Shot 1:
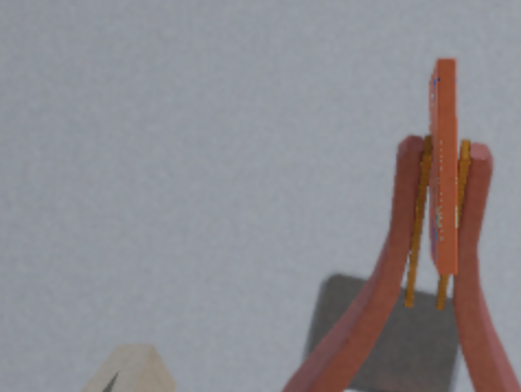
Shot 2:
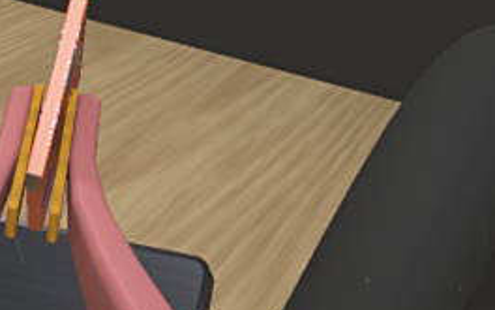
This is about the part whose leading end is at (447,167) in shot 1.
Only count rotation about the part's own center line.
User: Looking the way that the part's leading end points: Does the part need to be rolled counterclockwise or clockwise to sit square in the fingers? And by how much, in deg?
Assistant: 6 degrees counterclockwise

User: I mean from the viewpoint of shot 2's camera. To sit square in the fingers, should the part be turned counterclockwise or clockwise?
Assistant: counterclockwise

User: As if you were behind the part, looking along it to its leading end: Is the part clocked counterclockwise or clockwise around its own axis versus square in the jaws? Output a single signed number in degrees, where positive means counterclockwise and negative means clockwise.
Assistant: -6
